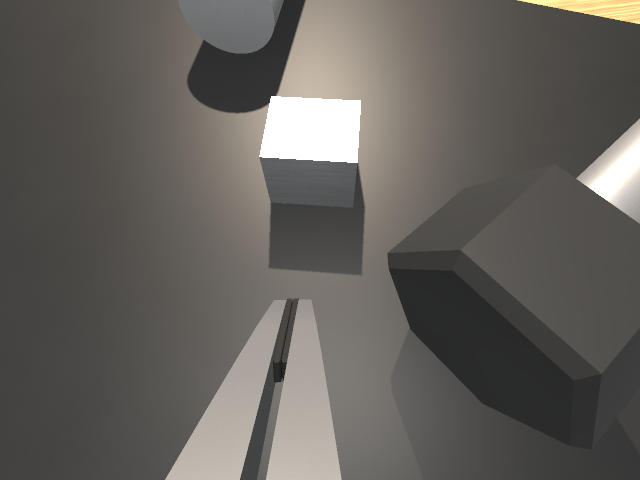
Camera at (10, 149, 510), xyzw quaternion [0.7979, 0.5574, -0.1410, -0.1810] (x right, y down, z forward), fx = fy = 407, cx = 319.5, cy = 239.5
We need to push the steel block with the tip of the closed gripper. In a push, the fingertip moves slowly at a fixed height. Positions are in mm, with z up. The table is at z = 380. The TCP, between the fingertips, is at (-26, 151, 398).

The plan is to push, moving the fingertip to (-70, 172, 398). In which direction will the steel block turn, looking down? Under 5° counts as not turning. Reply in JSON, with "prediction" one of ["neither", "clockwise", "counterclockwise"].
{"prediction": "neither"}

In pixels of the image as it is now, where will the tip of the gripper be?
(310, 167)

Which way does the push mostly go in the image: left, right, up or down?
up

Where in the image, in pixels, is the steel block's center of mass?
(313, 154)
